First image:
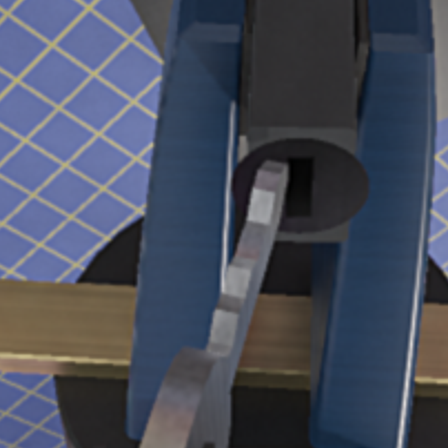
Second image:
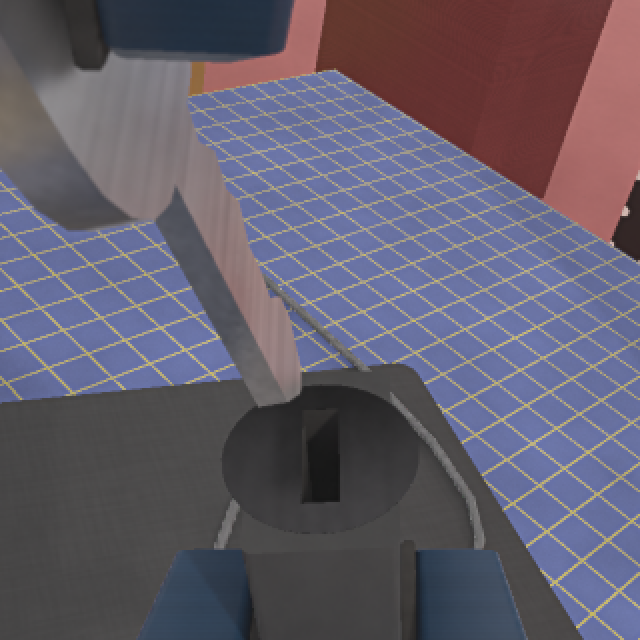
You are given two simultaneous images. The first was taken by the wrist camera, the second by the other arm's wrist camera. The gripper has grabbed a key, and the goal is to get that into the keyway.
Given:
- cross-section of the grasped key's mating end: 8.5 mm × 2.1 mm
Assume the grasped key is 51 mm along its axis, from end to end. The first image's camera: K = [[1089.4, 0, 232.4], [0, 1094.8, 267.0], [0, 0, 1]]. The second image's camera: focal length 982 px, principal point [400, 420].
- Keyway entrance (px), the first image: [299, 187]
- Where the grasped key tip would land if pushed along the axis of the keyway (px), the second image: [289, 405]
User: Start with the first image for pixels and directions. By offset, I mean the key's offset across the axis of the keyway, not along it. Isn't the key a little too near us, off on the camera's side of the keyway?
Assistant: Yes
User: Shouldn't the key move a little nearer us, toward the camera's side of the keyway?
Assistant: No
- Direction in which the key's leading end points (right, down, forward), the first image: [0.26, -0.83, 0.50]
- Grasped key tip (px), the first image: [276, 170]
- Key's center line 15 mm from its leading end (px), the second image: [215, 240]
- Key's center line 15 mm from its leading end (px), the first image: [238, 298]
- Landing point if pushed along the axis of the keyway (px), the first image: [277, 152]
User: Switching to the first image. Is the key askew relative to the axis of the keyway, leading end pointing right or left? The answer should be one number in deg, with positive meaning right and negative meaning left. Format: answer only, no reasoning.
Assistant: 12
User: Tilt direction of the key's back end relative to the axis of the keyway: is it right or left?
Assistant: Left
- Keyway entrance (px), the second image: [320, 454]
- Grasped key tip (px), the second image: [286, 382]
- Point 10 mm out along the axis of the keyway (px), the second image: [311, 354]
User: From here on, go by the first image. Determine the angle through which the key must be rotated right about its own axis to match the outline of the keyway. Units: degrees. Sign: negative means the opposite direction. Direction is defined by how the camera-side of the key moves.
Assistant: -1
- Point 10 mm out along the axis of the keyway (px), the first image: [298, 262]
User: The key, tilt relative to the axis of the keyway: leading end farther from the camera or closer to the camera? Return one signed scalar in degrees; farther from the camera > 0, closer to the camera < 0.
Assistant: -7
